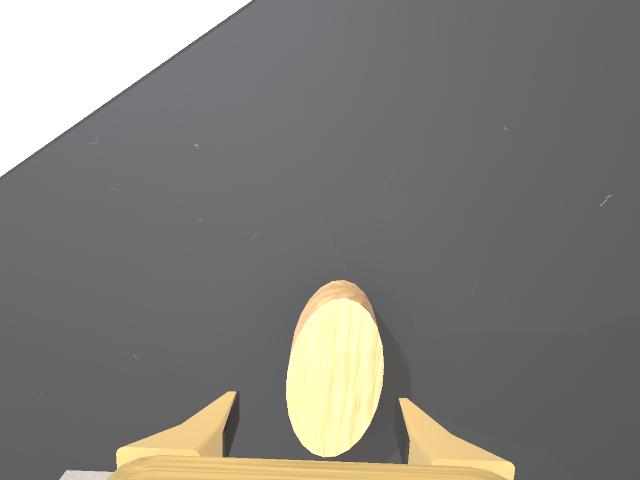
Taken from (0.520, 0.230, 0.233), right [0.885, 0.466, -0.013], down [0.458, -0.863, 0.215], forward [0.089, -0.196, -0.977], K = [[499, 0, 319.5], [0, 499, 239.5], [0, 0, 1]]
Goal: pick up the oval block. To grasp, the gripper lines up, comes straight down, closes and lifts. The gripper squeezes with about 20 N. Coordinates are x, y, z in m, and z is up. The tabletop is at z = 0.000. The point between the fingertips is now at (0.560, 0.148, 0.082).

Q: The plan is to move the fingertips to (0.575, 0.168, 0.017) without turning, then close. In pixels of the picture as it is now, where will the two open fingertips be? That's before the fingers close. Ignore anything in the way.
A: (312, 309) and (426, 313)

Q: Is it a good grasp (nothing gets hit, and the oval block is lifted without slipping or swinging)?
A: No.
